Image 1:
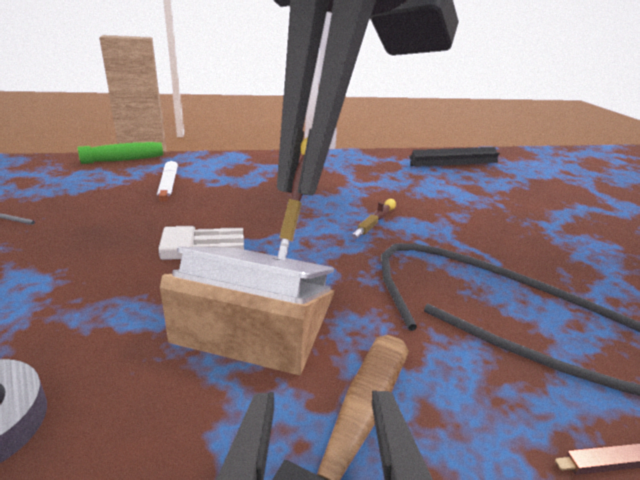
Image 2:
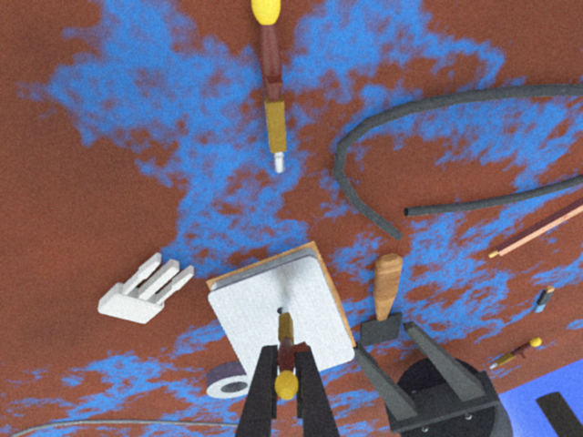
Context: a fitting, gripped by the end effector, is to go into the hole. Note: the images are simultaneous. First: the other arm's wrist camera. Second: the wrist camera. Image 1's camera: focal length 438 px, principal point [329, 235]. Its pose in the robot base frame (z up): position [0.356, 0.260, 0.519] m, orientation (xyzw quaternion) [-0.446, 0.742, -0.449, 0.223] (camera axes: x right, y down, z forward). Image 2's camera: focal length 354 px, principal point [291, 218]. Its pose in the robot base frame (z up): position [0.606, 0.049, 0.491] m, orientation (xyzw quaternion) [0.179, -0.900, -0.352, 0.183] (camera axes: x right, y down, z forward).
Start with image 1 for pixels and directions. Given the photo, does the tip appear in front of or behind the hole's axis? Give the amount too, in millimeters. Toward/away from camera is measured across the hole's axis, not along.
in front, 1 mm
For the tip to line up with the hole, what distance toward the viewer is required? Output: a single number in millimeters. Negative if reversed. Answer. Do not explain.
-1
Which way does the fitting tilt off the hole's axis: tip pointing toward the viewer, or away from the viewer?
toward
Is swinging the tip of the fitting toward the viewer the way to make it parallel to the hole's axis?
no
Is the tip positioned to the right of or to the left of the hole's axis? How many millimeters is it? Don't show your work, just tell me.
right, 2 mm
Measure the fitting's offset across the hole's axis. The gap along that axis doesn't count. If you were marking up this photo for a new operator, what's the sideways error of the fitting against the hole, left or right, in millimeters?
Right, 2 mm
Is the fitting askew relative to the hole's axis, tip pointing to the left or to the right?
left
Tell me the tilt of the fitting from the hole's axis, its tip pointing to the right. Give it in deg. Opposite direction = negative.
-3.3
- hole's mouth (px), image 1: [276, 259]
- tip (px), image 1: [281, 259]
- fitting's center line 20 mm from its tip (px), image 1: [290, 219]
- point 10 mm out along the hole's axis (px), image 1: [279, 239]
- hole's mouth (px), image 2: [281, 310]
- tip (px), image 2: [285, 309]
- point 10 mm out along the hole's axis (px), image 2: [281, 322]
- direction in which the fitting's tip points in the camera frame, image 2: [-0.02, -0.19, 0.98]
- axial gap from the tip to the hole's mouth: 0 mm
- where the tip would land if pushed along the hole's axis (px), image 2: [285, 309]
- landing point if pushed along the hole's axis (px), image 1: [280, 260]
